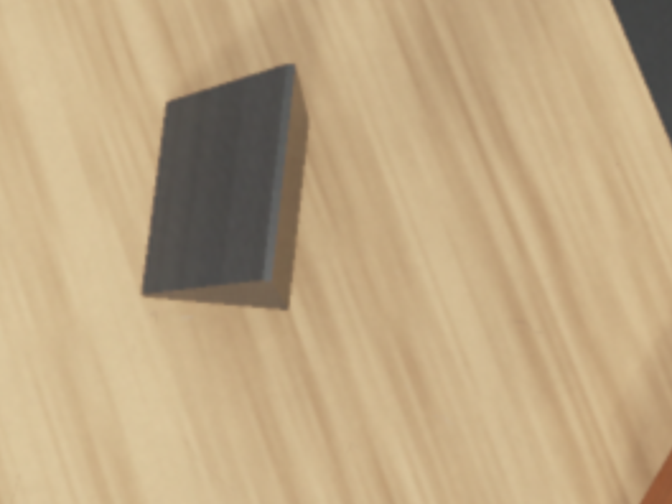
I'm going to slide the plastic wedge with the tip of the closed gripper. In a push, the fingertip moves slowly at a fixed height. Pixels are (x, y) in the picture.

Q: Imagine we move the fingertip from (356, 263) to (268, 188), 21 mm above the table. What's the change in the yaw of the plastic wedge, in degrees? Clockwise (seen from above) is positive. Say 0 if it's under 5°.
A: 0
